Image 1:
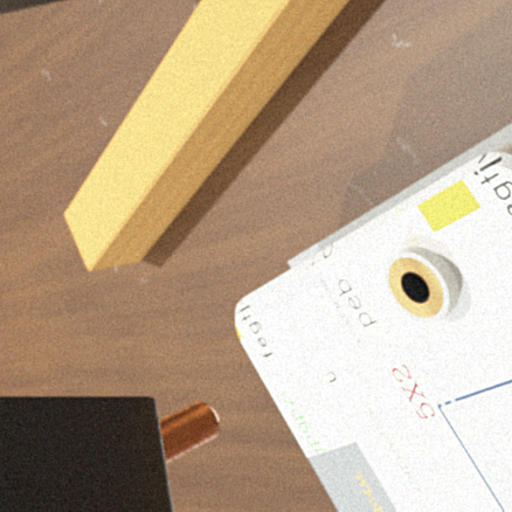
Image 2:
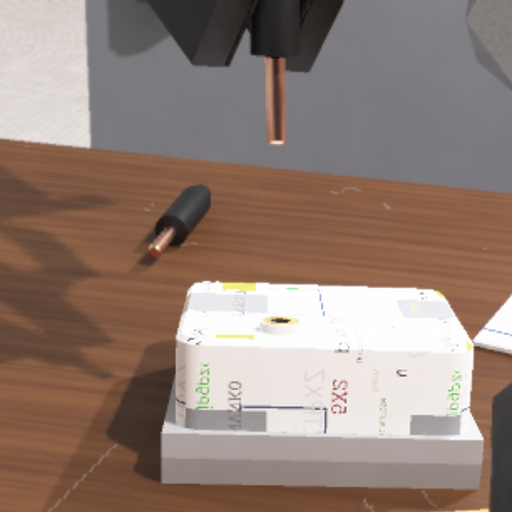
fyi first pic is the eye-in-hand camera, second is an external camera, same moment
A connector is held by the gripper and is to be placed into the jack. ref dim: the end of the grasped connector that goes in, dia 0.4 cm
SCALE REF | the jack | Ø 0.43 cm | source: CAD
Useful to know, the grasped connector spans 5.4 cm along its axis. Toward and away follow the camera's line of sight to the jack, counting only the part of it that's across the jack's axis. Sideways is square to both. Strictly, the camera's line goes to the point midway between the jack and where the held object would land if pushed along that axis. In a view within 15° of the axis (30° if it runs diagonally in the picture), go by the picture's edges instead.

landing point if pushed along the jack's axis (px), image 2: [271, 319]
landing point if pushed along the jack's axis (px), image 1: [430, 287]
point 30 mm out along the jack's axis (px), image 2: [285, 182]
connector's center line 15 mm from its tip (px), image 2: [275, 69]
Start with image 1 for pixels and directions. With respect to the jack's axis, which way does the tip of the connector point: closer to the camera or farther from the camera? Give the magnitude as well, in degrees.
3° farther
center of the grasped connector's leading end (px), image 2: [276, 143]
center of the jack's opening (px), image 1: [415, 287]
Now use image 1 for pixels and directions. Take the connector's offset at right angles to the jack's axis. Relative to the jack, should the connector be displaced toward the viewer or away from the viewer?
Away from the viewer
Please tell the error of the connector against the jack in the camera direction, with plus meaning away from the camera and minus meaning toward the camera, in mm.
-2.1 mm
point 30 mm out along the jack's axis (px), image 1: [248, 384]
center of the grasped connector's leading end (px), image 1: [209, 417]
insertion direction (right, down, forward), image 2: [-0.05, 0.95, 0.30]
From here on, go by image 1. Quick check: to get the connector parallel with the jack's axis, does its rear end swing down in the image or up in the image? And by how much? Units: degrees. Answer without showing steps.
2° down
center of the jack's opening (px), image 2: [281, 320]
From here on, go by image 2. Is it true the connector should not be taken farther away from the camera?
Yes
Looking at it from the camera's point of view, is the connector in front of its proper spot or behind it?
behind
